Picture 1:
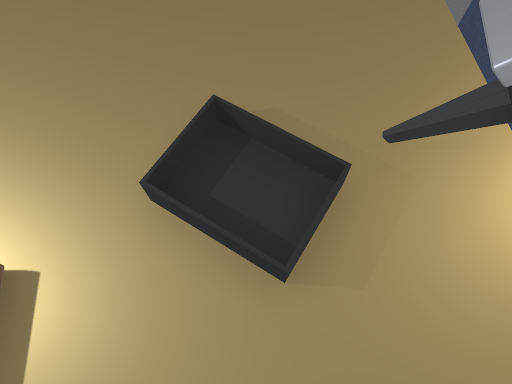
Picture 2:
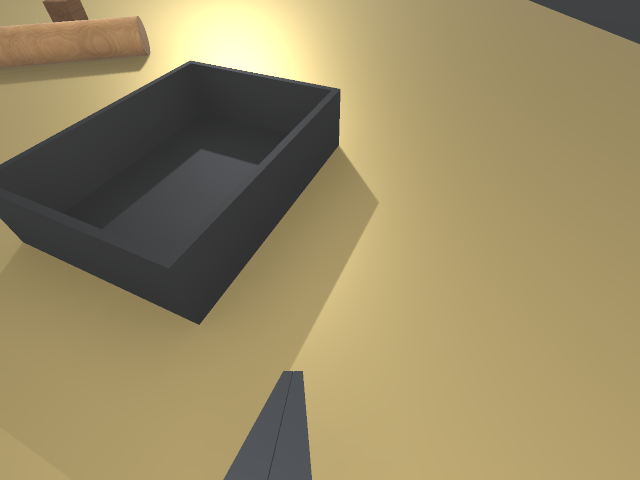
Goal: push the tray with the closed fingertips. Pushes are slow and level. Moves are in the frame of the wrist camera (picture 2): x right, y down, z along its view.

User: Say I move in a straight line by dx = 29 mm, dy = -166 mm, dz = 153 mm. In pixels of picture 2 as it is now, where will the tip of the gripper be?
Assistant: [347, 78]

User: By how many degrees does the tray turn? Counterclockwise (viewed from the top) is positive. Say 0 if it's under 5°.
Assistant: 0
